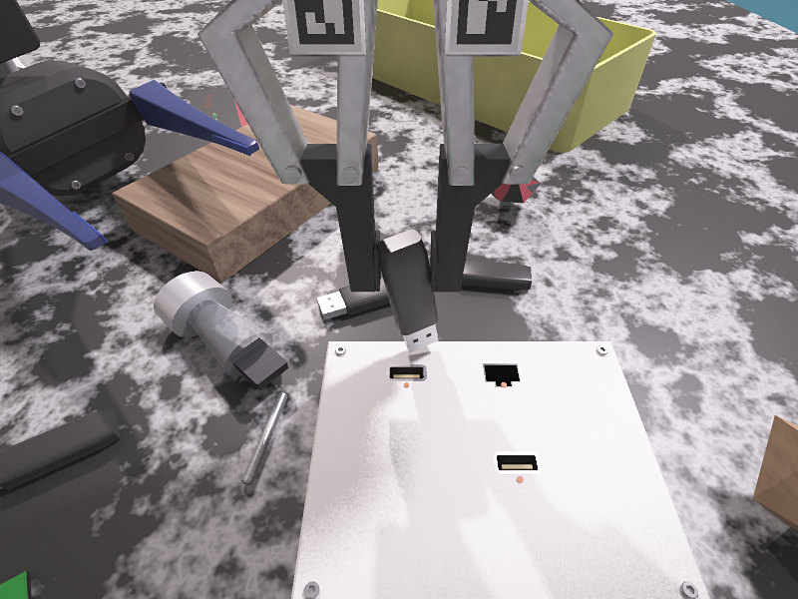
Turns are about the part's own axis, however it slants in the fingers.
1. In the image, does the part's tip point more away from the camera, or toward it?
away

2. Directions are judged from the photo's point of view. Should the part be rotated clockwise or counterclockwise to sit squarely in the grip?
clockwise
